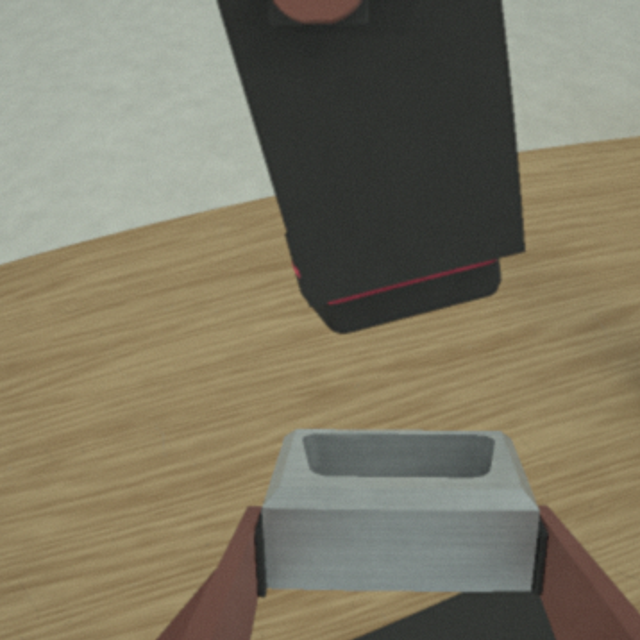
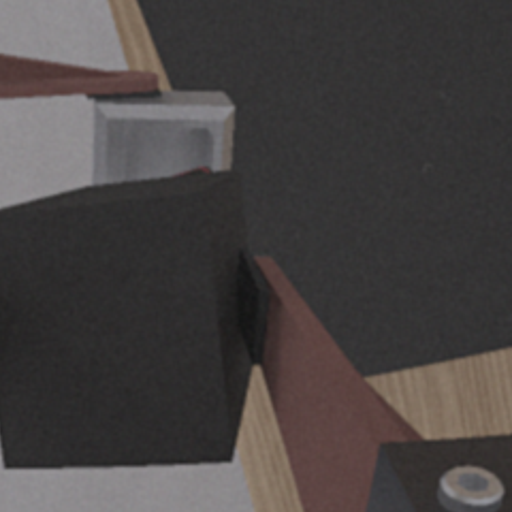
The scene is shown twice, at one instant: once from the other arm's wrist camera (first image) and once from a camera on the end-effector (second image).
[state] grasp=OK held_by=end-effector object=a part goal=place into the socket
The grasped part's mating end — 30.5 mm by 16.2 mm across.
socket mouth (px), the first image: (399, 454)
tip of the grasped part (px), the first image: (407, 291)
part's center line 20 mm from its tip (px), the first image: (381, 165)
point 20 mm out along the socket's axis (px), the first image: (401, 330)
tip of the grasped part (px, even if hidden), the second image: (180, 255)
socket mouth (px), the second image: (166, 203)
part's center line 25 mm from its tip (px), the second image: (153, 283)
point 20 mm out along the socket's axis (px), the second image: (177, 239)
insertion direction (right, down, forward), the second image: [0.00, -0.27, 0.96]
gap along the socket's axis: 26.0 mm
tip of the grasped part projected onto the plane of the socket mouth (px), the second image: (166, 207)
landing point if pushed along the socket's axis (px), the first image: (404, 454)

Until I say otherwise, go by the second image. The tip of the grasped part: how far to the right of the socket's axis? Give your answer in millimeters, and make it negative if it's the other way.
-0.2

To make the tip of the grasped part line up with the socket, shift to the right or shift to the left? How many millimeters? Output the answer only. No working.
right, 0.2 mm

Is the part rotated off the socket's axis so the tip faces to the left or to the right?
right

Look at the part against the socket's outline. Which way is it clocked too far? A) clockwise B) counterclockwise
B

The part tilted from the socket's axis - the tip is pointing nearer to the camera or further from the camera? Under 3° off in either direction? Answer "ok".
further
